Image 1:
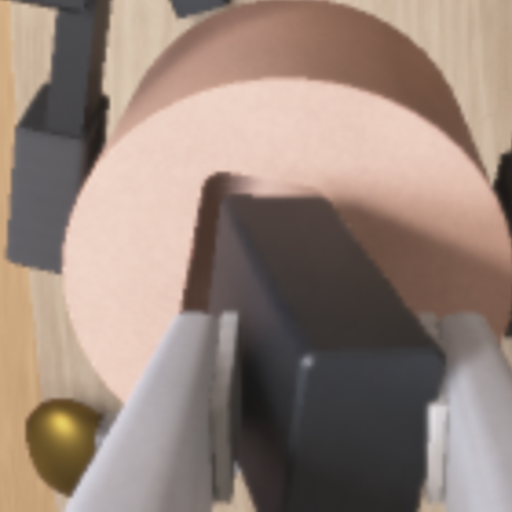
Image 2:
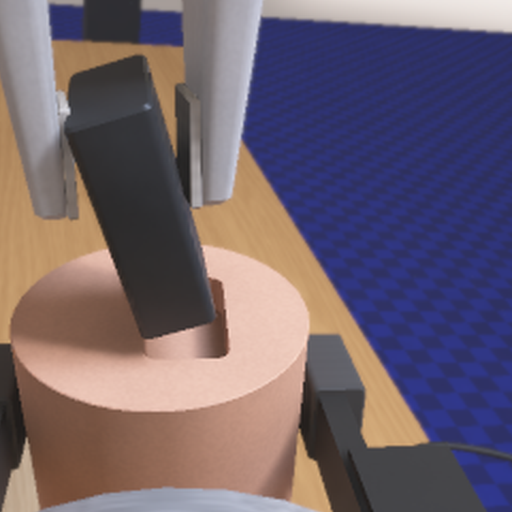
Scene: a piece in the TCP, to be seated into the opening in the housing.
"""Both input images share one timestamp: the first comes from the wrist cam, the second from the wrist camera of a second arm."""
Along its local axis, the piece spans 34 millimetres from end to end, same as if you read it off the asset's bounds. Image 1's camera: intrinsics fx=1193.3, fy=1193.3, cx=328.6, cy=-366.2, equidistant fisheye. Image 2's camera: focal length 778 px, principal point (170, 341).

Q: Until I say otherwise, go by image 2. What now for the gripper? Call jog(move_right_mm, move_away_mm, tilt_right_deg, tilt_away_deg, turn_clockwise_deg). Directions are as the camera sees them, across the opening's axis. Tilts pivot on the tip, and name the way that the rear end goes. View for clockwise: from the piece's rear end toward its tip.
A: jog(1.7, 1.5, 14, 2, 4)

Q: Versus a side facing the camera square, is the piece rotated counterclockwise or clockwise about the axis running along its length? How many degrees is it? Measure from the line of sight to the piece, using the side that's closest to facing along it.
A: clockwise, 6°

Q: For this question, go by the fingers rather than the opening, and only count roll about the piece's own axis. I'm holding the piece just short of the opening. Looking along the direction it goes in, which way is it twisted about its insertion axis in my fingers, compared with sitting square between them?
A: Clockwise
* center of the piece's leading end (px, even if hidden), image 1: (266, 288)
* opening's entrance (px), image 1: (249, 276)
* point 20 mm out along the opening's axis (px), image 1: (239, 363)
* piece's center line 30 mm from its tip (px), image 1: (345, 438)
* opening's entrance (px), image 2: (185, 315)
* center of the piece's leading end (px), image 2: (174, 293)
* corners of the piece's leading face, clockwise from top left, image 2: (139, 267), (200, 251), (214, 322), (145, 340)
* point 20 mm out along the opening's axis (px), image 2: (184, 205)
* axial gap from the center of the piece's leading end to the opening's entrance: 5 mm
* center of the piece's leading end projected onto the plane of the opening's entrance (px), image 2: (175, 320)
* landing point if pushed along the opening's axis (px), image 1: (267, 267)
